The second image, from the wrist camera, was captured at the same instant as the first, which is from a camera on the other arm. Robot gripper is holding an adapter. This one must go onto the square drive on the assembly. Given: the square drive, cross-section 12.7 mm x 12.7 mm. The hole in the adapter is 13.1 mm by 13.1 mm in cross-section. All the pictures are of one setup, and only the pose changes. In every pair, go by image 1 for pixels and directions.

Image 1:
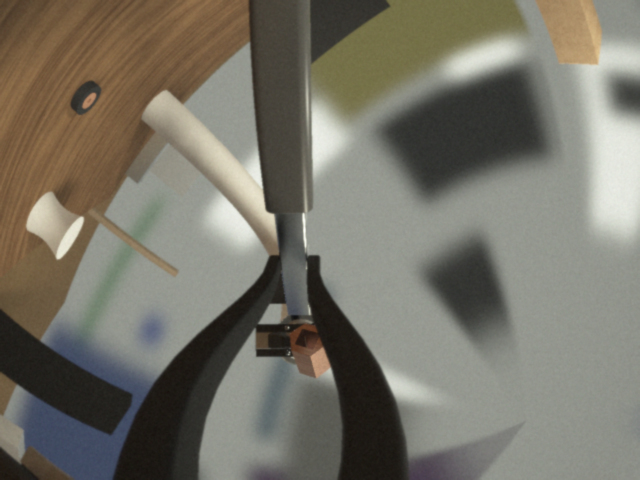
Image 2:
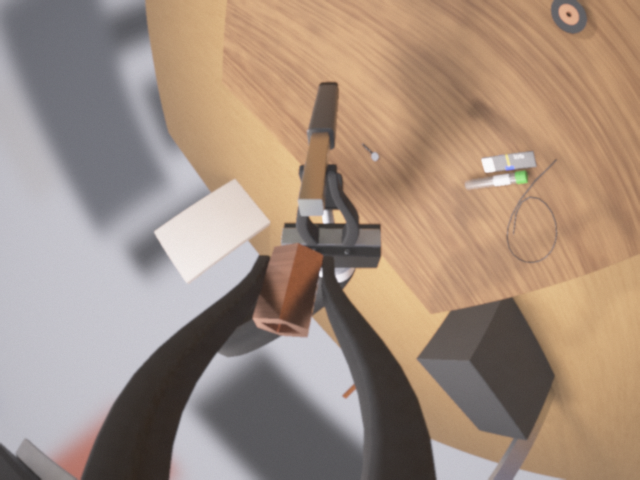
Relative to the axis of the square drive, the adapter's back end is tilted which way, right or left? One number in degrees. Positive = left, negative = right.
-5
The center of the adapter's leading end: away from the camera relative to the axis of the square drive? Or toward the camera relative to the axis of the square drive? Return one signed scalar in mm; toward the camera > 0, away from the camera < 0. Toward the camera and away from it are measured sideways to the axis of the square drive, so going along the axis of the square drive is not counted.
4.4

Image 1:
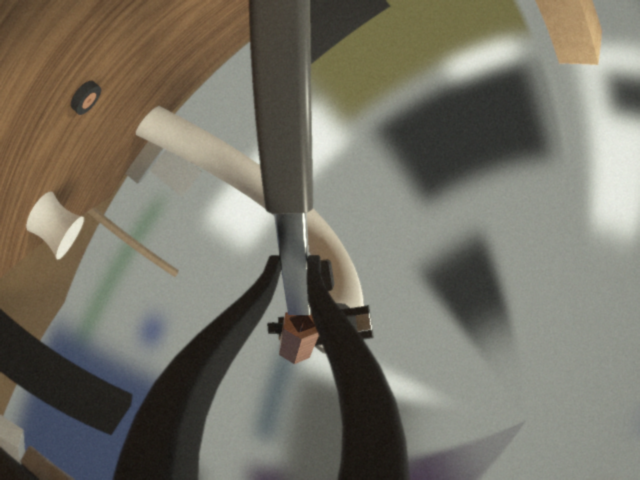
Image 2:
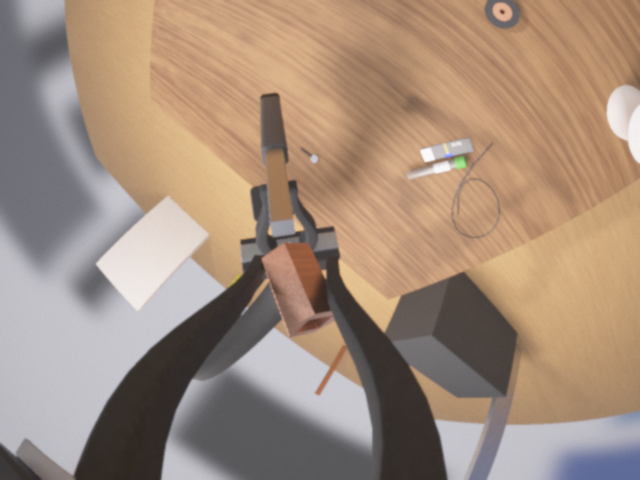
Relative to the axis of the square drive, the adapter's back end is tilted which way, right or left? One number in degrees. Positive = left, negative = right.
12
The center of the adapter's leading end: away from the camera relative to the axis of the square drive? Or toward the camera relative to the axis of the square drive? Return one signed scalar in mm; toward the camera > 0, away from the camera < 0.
-4.5
